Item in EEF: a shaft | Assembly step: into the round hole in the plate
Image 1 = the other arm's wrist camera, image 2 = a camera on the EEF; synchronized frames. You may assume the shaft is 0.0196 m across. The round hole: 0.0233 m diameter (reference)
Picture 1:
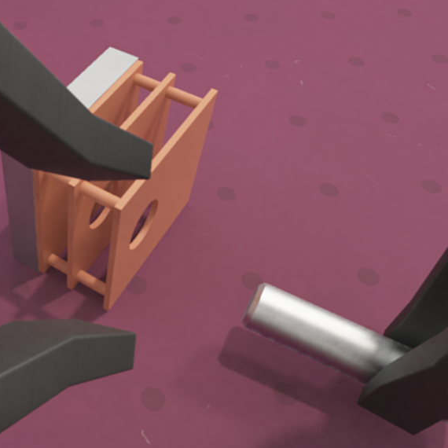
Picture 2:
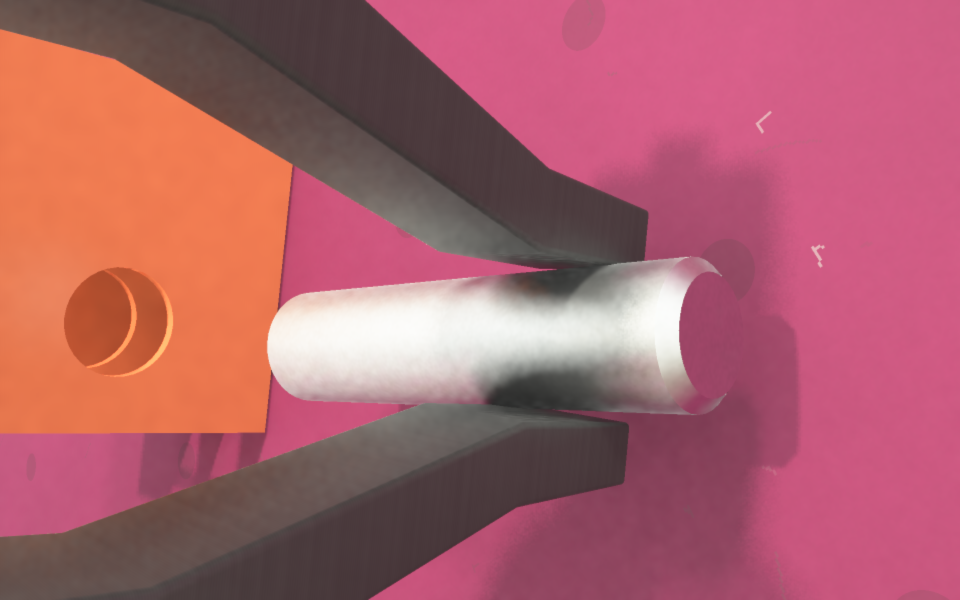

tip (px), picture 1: [250, 302]
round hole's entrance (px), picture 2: [120, 322]
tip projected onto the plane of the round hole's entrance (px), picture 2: [182, 329]
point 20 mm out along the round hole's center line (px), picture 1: [187, 246]

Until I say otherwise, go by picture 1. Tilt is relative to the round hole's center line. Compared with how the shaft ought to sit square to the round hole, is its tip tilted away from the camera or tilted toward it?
Toward it
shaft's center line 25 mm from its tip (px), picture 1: [312, 331]
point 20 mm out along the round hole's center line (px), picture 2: [161, 327]
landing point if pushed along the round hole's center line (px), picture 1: [139, 245]

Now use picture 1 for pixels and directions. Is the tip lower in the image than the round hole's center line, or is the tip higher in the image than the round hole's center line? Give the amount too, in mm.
8.7 mm lower

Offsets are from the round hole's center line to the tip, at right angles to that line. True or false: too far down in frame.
True
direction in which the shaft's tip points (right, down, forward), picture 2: [-0.73, 0.05, 0.69]
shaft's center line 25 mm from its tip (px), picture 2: [397, 344]
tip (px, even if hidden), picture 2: [306, 346]

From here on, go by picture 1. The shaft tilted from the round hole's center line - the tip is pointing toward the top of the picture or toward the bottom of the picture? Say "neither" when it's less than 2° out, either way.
down

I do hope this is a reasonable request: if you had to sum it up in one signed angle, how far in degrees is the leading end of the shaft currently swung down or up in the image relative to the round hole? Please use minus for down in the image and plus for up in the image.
-3°
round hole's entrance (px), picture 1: [144, 224]

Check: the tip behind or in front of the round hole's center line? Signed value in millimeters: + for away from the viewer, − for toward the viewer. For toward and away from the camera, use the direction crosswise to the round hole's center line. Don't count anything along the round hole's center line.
11.1
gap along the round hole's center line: 50.4 mm

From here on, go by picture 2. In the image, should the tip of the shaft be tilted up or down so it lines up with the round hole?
up

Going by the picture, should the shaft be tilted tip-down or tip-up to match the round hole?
tip-up
